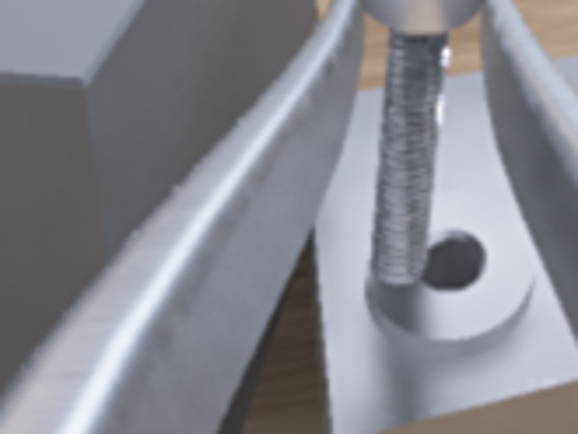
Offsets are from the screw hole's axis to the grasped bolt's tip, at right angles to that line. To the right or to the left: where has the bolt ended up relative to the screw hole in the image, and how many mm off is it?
To the left, 7 mm
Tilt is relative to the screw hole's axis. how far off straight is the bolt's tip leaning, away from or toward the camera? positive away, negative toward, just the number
-6°
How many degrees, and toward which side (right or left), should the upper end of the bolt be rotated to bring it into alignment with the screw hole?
4° to the left
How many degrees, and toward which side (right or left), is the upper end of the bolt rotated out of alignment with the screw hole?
4° to the right
